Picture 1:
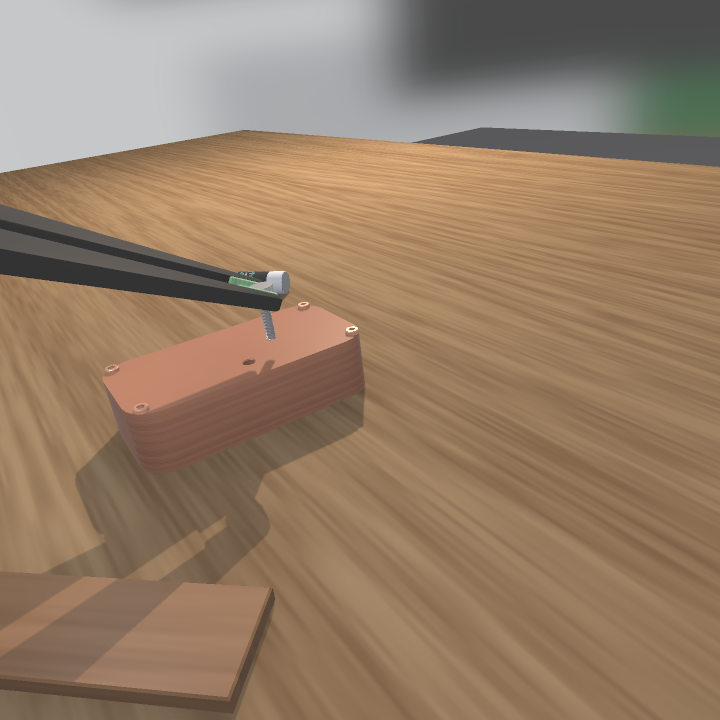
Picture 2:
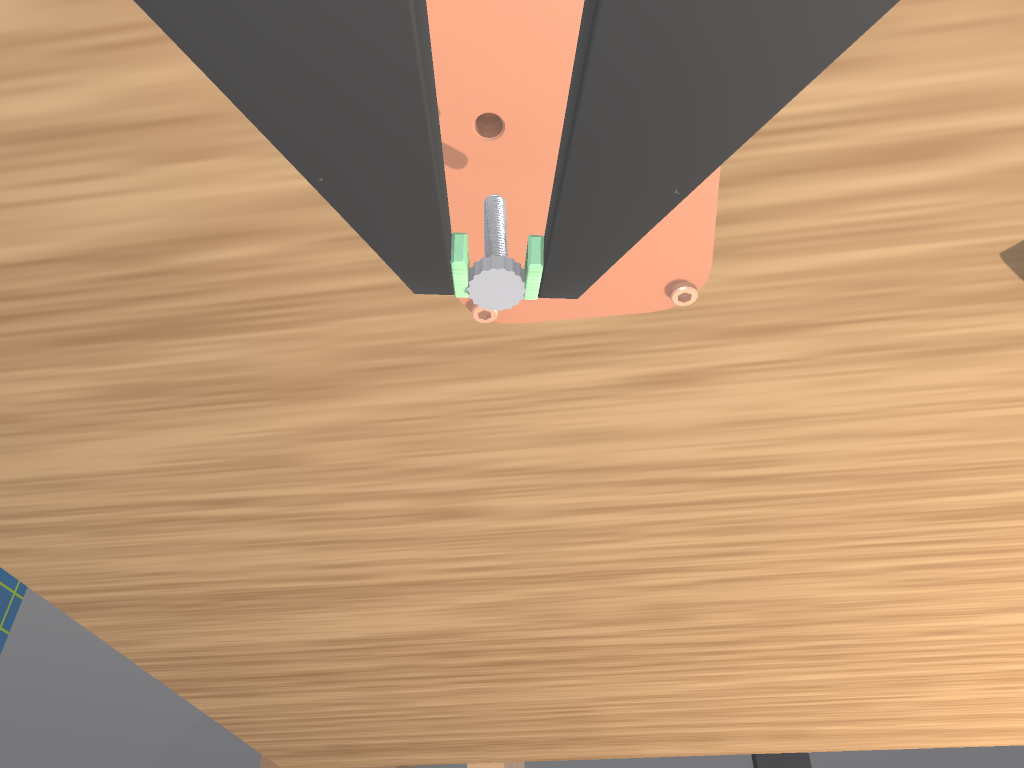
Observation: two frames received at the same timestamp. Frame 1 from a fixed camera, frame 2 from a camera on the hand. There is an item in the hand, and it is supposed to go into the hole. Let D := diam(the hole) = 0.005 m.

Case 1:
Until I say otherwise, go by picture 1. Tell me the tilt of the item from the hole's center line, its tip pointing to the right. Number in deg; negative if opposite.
1

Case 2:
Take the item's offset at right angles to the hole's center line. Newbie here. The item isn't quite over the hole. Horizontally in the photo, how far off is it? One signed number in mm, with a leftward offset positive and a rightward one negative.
-10.7 mm

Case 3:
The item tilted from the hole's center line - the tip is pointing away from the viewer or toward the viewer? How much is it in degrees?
Toward, 1 degree

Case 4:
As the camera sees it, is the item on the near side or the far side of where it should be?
the far side

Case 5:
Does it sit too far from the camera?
Yes.
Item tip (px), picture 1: [271, 338]
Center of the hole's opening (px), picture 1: [248, 361]
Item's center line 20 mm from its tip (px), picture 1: [261, 292]
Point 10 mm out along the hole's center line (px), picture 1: [244, 339]
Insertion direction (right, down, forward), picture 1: [0.11, 0.89, 0.44]
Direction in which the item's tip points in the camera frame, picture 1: [0.13, 0.89, 0.43]
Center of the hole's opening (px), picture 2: [488, 126]
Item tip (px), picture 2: [494, 202]
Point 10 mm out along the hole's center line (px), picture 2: [487, 161]
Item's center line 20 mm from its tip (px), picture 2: [496, 279]
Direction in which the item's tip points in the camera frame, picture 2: [-0.02, -0.77, 0.64]
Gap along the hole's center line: 6.6 mm
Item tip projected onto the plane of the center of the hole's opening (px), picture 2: [495, 179]
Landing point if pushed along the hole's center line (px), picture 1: [274, 353]
